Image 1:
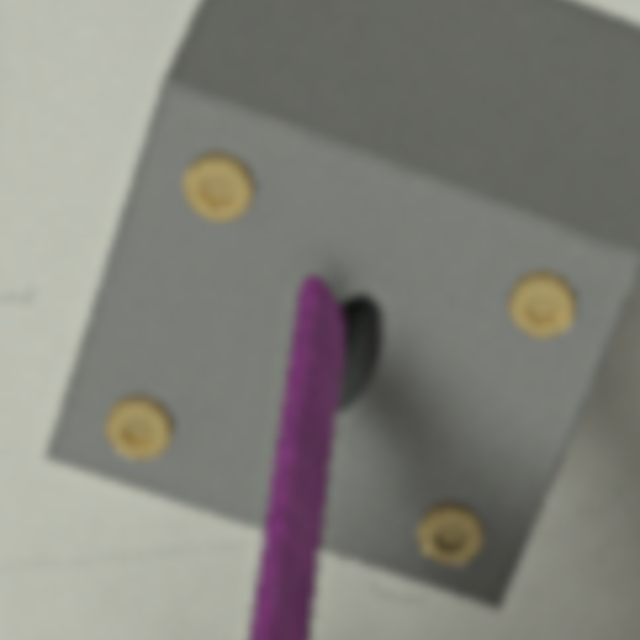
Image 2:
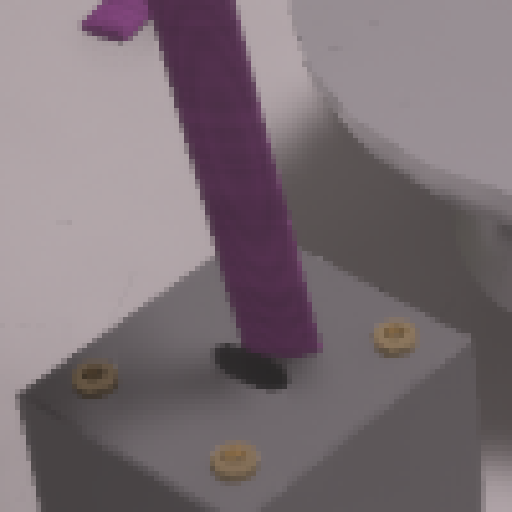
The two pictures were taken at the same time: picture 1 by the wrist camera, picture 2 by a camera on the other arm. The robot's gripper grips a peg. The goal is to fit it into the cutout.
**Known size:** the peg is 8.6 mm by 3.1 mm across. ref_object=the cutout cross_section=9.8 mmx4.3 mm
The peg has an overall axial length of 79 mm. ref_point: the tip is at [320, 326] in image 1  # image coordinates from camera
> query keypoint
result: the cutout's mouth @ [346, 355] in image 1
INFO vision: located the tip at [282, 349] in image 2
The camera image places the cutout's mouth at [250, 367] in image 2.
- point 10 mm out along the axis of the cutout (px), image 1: [328, 423]
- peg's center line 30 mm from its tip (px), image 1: [286, 590]
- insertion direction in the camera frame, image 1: [-0.05, -0.54, 0.84]
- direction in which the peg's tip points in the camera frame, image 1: [-0.09, -0.61, 0.78]
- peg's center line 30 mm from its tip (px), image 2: [218, 108]
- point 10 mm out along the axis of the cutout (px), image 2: [240, 289]
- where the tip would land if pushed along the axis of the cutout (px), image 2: [284, 364]
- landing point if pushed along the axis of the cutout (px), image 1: [324, 313]
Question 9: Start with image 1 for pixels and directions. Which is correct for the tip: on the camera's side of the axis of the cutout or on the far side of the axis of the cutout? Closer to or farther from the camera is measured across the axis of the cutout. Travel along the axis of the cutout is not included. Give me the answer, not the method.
camera's side
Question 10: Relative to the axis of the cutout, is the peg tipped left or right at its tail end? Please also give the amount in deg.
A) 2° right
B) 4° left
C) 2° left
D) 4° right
D
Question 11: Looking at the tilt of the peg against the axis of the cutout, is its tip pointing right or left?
left
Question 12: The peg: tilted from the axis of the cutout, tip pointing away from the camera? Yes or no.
no
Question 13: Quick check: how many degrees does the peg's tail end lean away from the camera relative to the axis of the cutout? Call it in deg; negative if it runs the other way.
+4
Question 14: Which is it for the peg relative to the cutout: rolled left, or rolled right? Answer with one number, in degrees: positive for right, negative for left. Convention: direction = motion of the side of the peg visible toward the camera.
-23
